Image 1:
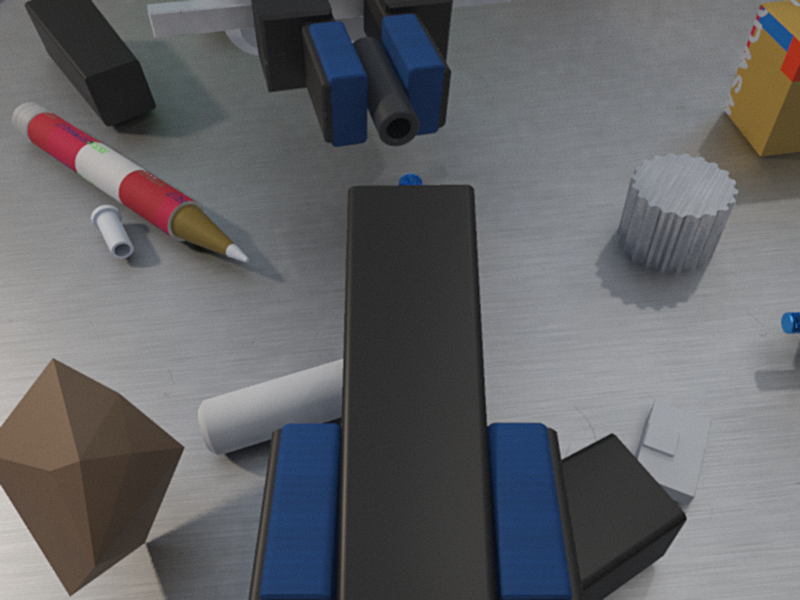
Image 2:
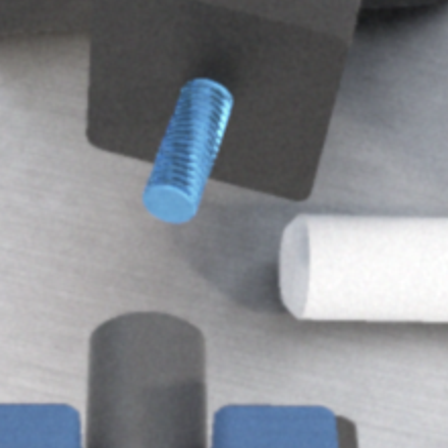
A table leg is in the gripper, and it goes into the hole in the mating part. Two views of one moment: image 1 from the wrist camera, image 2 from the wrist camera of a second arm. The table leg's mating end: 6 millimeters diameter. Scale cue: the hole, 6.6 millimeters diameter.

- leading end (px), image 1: x=410, y=181
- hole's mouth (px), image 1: x=399, y=130
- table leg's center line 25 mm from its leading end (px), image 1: x=411, y=258
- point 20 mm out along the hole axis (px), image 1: x=422, y=179
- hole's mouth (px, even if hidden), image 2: x=147, y=340
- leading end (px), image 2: x=168, y=205
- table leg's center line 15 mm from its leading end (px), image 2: x=204, y=104
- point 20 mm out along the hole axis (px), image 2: x=148, y=175
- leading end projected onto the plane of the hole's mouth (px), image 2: x=169, y=353
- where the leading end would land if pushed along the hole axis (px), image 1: x=391, y=138
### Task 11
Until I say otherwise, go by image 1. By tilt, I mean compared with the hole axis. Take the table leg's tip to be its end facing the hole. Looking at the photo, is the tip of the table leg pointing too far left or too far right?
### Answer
It's pointing too far right.
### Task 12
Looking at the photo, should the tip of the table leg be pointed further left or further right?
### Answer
It should be pointed further left.
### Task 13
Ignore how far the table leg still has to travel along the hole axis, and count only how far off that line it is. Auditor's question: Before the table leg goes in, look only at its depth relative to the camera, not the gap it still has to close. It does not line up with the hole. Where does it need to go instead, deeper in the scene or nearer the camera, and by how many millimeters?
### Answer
Nearer the camera, 1.3 mm
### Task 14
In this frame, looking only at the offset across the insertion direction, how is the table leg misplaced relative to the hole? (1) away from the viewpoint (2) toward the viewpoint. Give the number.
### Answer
1
